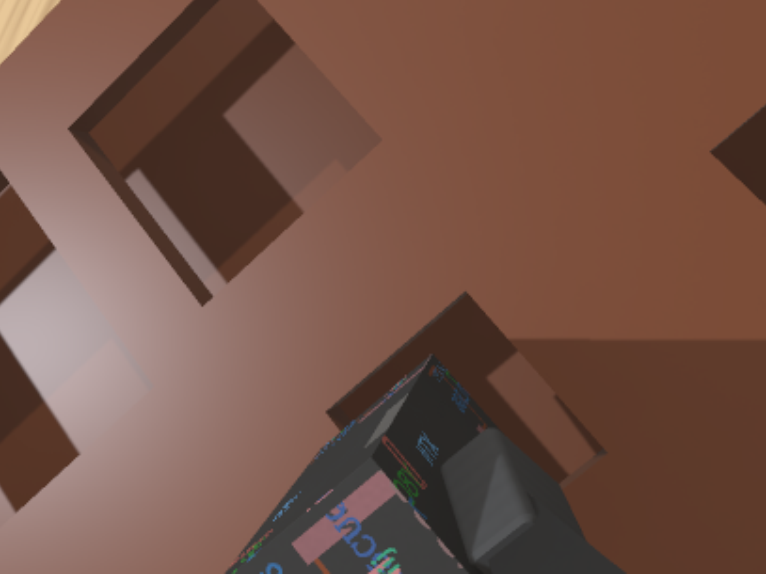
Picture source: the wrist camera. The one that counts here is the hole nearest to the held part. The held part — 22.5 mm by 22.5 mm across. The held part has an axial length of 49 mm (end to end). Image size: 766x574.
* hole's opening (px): (459, 431)
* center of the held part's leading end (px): (428, 463)
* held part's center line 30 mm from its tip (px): (395, 545)
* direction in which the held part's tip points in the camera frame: [0.31, 0.01, 0.95]
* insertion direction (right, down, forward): [0.38, 0.11, 0.92]
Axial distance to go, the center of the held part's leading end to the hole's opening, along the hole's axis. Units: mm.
Can't tell exactly from nearly end-on: probably 0 to 16 mm. A side view would settle it.
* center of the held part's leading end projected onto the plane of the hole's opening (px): (440, 451)
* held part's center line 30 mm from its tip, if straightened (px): (377, 516)
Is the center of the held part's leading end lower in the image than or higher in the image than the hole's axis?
lower
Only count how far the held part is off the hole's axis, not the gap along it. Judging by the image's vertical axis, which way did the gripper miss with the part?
Down
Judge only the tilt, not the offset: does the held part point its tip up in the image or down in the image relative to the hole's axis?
up
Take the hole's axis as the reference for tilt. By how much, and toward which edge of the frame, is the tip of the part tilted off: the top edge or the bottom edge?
6° toward the top edge
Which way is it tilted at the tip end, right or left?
left
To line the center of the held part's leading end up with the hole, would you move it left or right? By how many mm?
right, 2.9 mm
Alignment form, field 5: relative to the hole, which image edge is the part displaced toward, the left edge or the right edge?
Left edge
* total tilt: 7°
